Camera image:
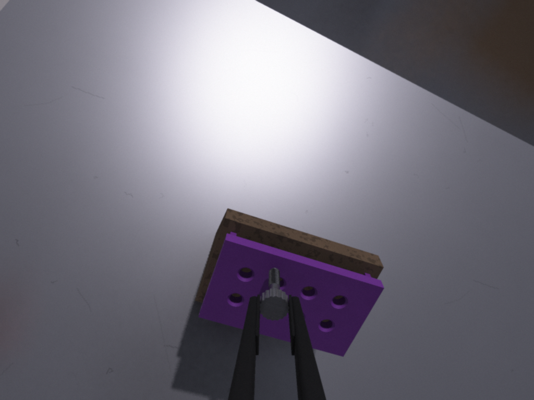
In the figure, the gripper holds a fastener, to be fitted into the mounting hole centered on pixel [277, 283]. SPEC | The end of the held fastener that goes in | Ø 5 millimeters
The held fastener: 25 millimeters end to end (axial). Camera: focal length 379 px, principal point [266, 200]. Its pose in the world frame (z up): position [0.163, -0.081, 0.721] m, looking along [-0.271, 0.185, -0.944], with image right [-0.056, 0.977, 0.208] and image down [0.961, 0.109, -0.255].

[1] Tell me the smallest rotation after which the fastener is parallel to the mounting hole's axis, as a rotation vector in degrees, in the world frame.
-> [0, 2, 1]
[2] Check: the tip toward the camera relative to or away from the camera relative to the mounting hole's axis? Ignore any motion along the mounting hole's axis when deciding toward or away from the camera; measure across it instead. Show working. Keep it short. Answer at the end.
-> Tip at [274, 272], mounting hole at [277, 283]
Gap along the axis ≈ 1.5 mm
Pushed straight in, it lands at [274, 270]
Its miss has a component of 13.7 px toward the camera
Scale that way ≈ 1.77 px/mm
Offset = 13.7 / 1.77 = 7.7 mm
Answer: toward
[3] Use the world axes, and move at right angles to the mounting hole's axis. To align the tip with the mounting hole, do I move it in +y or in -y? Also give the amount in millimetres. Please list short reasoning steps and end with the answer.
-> Move right ≈ 1.5 mm, along [-0.06, 0.97, 0.23]
Move away from the camera ≈ 7.8 mm, along [0.76, 0.20, -0.62]
y: 1.5 × 0.97 + 7.8 × 0.2 = 3.0 mm
Answer: +y, 3.0 mm
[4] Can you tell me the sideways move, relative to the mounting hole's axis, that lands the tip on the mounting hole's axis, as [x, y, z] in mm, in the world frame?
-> [5.8, 2.9, -4.5]
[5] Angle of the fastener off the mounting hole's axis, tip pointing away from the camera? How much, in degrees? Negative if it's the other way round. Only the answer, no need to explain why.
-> 2
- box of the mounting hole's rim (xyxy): [271, 278, 284, 289]
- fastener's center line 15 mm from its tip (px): [274, 292]
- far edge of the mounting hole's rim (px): [277, 289]
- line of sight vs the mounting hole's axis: 37°
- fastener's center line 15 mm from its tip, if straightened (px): [274, 293]
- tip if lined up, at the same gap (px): [277, 285]
